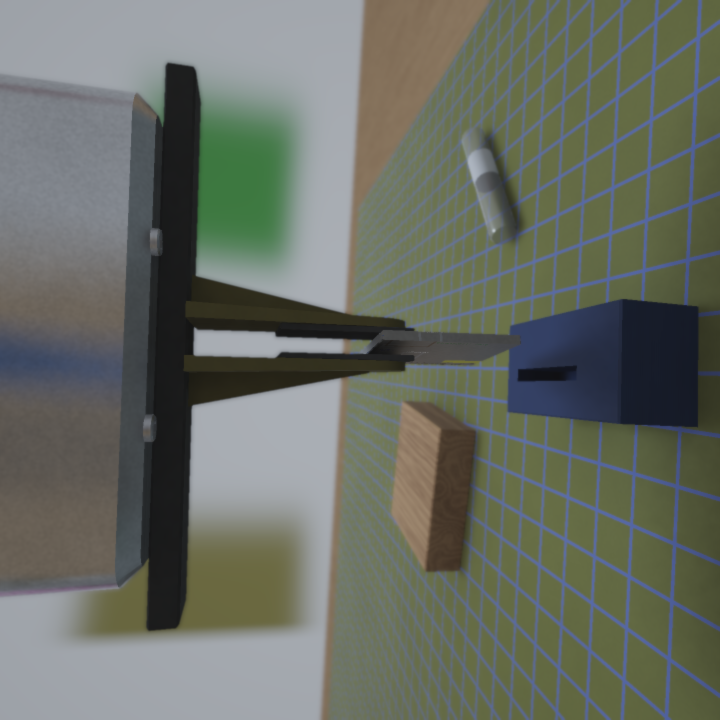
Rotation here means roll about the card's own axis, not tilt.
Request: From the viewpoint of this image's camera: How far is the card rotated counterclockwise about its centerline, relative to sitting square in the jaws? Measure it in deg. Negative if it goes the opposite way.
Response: 9
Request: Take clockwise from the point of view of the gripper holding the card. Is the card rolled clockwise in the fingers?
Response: No
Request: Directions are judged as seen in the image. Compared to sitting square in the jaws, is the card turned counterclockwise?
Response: Yes
